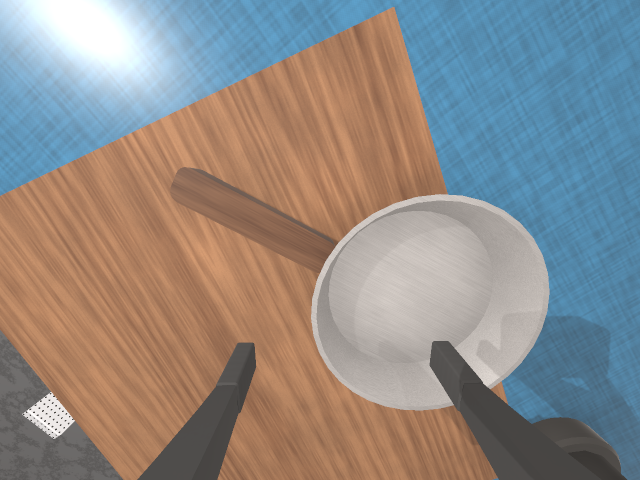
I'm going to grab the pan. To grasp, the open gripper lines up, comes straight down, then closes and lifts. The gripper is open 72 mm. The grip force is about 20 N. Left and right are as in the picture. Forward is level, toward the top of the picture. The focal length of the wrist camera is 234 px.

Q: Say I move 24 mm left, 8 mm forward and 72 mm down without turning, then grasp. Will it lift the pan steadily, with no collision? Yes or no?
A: No
